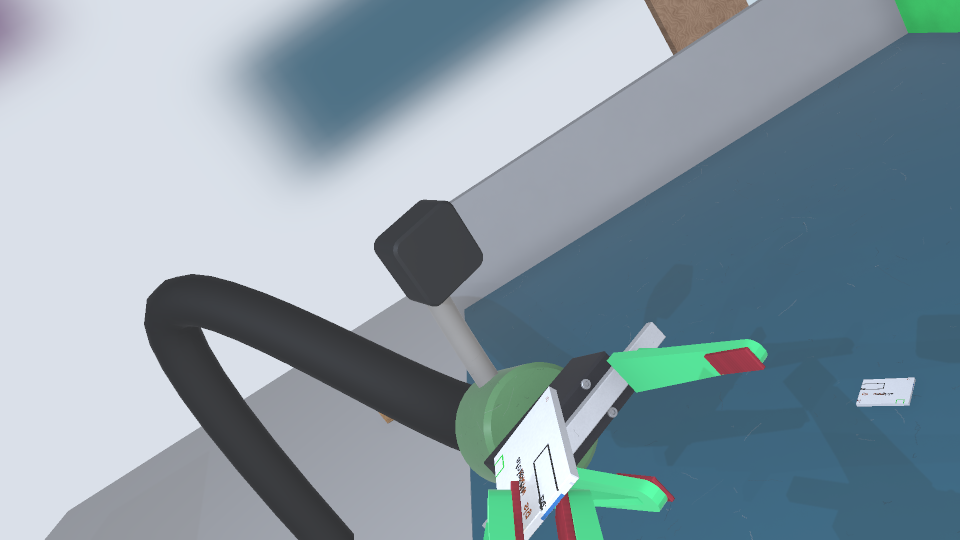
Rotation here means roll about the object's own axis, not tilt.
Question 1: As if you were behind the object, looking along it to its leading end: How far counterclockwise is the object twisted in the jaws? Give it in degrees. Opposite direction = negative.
-32
